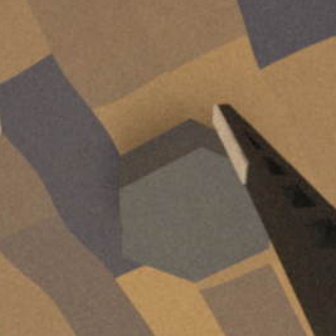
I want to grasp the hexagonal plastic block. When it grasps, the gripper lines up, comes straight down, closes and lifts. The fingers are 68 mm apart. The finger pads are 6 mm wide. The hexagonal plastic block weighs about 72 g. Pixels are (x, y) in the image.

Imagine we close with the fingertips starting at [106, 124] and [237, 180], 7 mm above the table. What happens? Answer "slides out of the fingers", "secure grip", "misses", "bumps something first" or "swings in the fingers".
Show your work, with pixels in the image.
Way in: a finger hits the hexagonal plastic block at [245, 208].
Answer: bumps something first
